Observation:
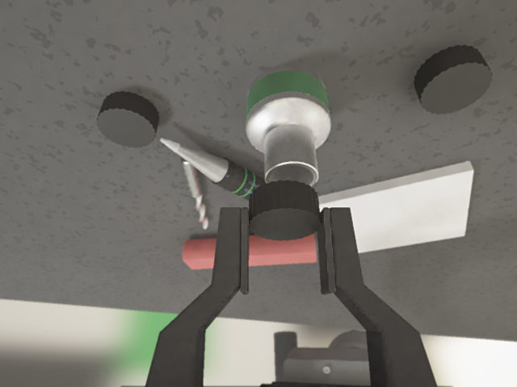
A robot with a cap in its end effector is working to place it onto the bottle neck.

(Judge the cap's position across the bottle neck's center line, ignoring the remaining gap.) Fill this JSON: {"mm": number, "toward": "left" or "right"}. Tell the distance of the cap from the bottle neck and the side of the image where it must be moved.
{"mm": 4, "toward": "right"}

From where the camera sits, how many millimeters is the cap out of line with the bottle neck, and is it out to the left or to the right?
4 mm, to the left

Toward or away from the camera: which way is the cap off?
Away from the camera

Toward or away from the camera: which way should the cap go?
Toward the camera

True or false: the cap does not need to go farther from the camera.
True
